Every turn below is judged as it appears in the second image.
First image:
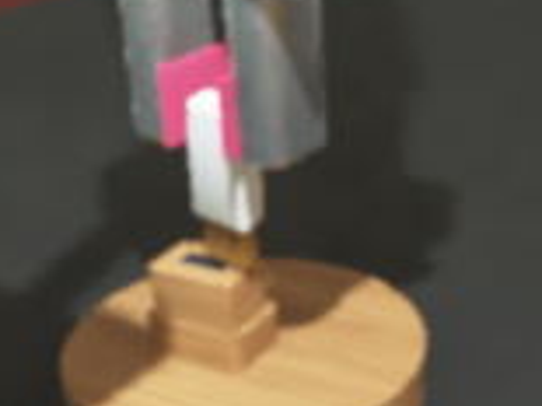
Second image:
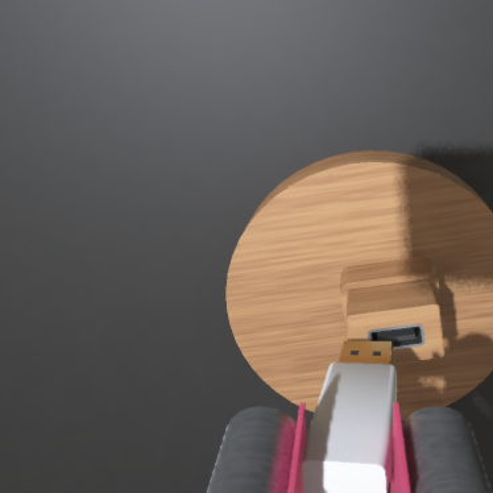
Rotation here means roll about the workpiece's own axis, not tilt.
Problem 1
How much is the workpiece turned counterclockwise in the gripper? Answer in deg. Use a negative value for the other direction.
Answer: 3
